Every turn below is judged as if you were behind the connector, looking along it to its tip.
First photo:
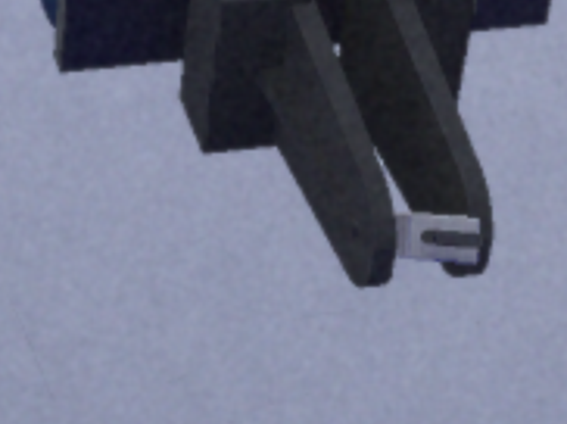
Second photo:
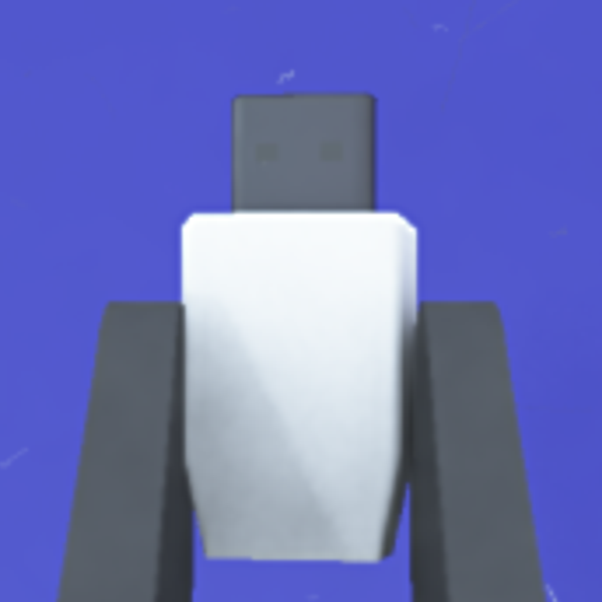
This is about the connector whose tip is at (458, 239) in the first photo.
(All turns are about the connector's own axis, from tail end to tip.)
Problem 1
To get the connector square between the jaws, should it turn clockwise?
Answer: Yes
